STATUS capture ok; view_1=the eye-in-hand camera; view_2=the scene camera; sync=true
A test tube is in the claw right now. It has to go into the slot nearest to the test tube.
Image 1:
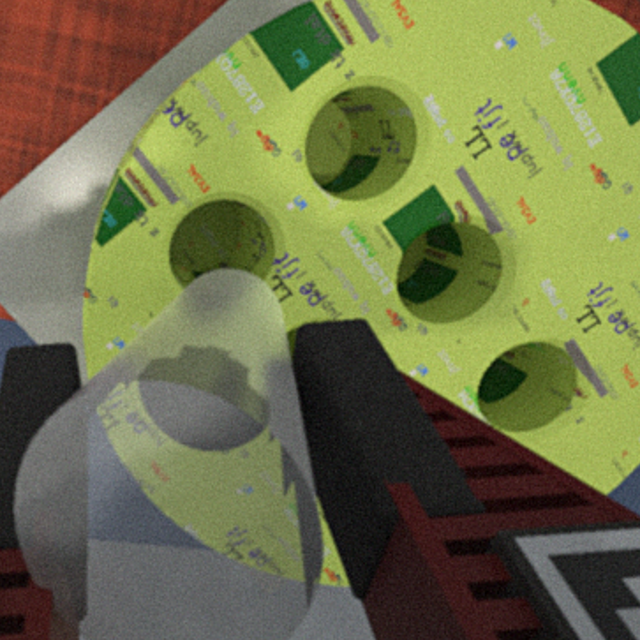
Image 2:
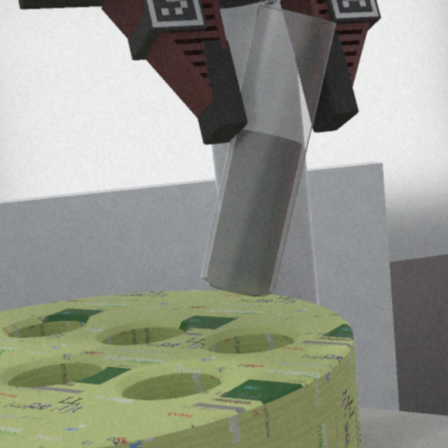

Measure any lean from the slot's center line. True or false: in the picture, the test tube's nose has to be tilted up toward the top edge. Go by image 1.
True
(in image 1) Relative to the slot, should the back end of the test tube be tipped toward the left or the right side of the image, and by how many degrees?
Toward the right side, 16 degrees
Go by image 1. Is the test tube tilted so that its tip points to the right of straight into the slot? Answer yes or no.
yes
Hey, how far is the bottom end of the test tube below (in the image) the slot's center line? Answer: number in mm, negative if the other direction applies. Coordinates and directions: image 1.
+12
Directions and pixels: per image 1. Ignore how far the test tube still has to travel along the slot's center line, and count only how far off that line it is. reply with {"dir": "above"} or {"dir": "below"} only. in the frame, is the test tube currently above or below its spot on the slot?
{"dir": "below"}
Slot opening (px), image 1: (223, 254)
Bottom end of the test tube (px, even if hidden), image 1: (228, 320)
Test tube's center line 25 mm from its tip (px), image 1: (219, 346)
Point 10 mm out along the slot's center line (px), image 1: (232, 263)
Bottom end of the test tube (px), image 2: (237, 285)
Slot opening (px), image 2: (250, 339)
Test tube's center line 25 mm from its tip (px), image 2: (254, 207)
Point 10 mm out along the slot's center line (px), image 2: (247, 306)
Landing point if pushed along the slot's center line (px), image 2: (241, 330)
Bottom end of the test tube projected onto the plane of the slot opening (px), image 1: (216, 301)
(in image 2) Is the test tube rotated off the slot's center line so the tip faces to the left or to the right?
Left
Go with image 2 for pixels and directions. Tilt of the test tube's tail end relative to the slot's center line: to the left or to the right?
Right
